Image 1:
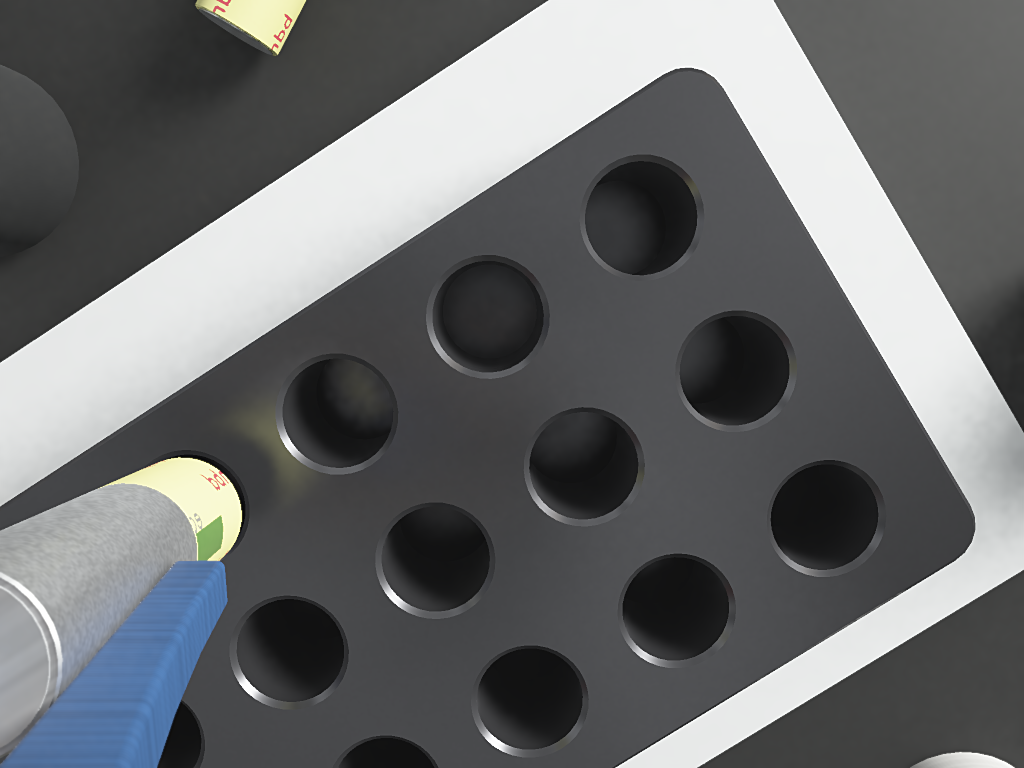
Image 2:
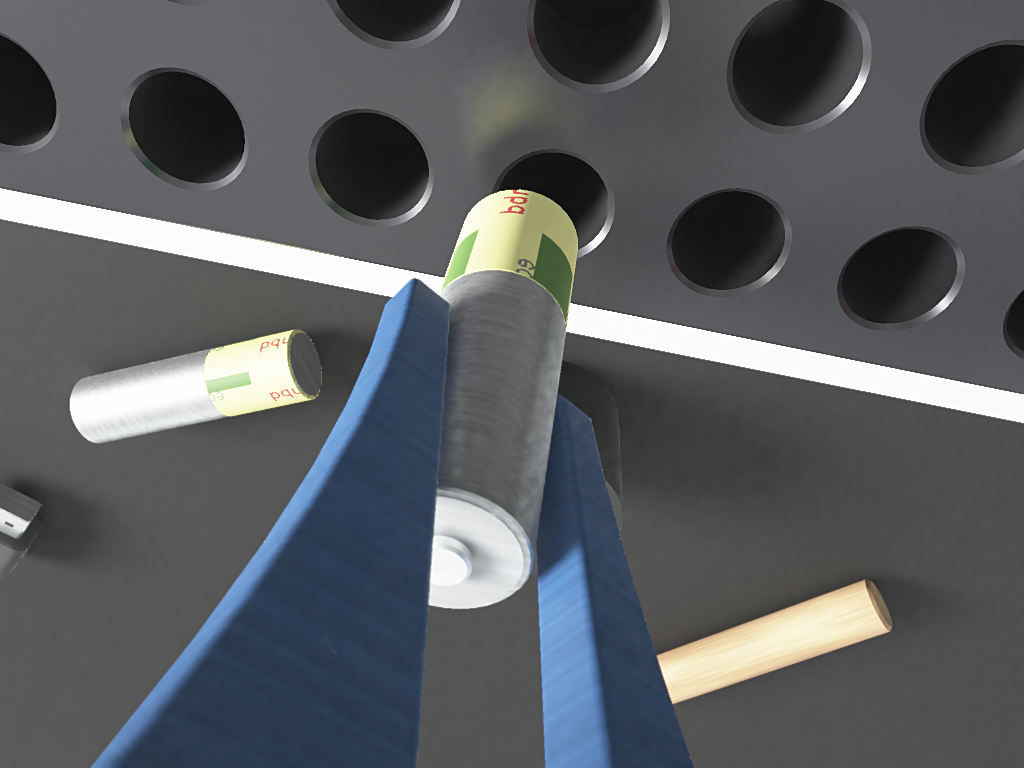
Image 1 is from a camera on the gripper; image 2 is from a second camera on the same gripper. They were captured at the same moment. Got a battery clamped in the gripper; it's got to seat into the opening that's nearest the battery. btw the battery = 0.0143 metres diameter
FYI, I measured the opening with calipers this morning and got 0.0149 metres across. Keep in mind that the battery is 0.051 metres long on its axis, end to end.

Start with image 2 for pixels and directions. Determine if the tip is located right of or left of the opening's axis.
left
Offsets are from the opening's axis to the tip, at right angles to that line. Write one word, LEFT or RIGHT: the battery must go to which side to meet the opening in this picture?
RIGHT
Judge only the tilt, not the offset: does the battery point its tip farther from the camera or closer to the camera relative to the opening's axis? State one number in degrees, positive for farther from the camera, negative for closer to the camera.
-1
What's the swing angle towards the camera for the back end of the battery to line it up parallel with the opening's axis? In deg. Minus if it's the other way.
1
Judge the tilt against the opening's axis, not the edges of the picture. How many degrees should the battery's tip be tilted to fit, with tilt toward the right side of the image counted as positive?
-4°
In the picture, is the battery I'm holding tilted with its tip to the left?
No
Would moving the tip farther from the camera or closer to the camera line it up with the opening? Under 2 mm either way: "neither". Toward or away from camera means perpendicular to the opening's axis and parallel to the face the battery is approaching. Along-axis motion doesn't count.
neither
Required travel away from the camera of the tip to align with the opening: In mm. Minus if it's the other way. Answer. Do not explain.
0.4
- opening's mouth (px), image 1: x=188, y=509
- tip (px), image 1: x=183, y=514
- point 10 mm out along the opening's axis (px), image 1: x=160, y=530
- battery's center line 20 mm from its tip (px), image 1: x=121, y=555
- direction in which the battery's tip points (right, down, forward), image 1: [-0.05, -0.06, 1.00]
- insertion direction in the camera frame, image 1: [-0.01, -0.11, 0.99]
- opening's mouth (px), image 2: x=552, y=208
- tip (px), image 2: x=519, y=242
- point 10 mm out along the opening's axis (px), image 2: x=549, y=245
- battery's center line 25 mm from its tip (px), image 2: x=489, y=364
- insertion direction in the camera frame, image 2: [0.07, -0.61, 0.79]
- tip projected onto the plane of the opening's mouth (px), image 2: x=524, y=203
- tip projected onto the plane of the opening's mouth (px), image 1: x=211, y=494
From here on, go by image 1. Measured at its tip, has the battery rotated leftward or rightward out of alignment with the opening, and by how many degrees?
Leftward, 2°
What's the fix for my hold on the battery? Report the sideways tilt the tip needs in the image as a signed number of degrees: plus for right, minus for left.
2°
